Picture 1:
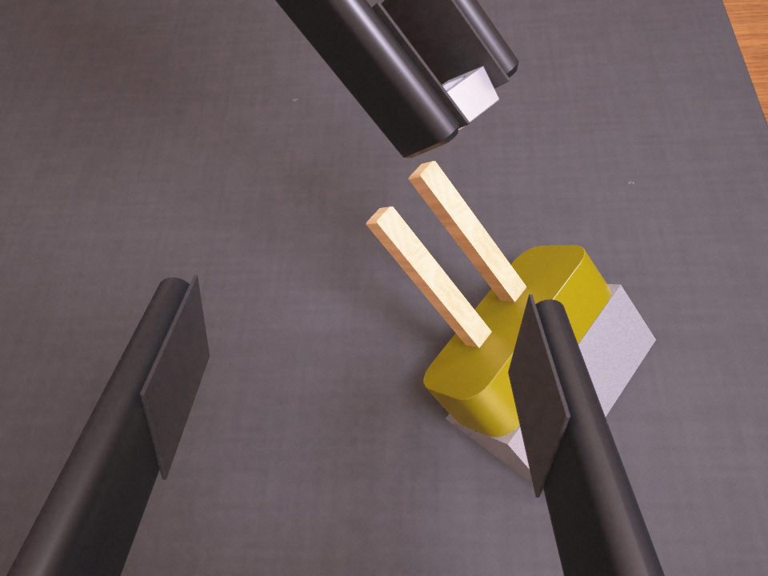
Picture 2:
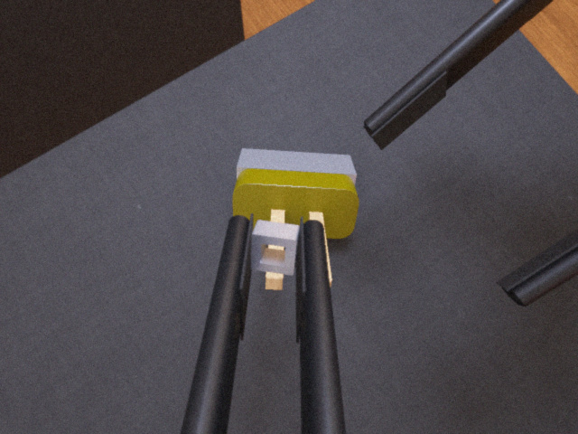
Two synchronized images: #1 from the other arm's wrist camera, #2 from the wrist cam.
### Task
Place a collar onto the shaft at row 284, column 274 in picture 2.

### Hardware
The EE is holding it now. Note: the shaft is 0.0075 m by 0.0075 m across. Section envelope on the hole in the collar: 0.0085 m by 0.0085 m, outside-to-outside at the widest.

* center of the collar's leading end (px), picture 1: (462, 119)
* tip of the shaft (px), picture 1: (420, 169)
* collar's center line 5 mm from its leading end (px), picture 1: (453, 102)
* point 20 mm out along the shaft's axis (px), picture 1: (383, 118)
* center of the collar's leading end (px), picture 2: (277, 239)
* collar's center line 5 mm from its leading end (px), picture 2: (275, 247)
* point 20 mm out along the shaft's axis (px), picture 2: (272, 318)
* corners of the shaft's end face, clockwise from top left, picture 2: (267, 278), (281, 279), (280, 289), (266, 289)
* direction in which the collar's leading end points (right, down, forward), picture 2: [0.14, -0.52, 0.85]
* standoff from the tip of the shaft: 12 mm
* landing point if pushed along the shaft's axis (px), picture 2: (278, 222)
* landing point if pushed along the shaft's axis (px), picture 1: (486, 154)

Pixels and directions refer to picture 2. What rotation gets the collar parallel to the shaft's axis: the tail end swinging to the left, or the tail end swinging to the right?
right

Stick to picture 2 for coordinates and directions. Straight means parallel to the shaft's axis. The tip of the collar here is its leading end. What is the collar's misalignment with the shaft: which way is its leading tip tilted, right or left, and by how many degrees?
Right, 8 degrees

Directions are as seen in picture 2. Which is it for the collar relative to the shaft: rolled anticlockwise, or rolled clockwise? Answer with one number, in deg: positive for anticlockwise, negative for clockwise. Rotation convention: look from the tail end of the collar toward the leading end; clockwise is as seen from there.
0

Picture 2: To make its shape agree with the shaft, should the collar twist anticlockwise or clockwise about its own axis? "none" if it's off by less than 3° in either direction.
none

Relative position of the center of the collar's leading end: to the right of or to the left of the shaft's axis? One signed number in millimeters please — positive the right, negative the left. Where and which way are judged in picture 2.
0

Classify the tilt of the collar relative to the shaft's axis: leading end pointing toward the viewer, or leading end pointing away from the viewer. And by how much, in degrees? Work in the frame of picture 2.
away, 1°

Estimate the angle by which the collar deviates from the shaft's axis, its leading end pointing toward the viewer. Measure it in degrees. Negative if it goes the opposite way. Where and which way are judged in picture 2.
-1

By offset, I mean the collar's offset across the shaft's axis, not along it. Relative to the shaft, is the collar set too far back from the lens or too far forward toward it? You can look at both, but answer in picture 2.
Too far forward toward the lens, 33 mm.

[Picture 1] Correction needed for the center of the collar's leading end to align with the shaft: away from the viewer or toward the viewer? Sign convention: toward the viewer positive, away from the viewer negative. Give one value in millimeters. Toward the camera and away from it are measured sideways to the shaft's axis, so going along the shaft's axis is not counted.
-28

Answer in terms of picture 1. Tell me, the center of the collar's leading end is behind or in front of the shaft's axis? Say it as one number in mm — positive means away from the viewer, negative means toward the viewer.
-28
